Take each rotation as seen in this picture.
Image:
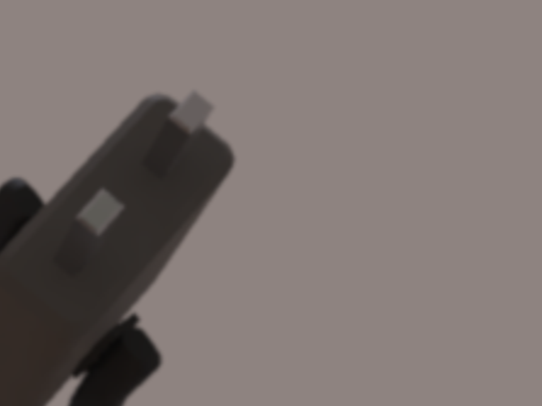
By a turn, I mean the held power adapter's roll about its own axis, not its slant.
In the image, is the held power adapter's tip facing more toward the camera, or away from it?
Toward

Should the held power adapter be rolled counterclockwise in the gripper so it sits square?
No
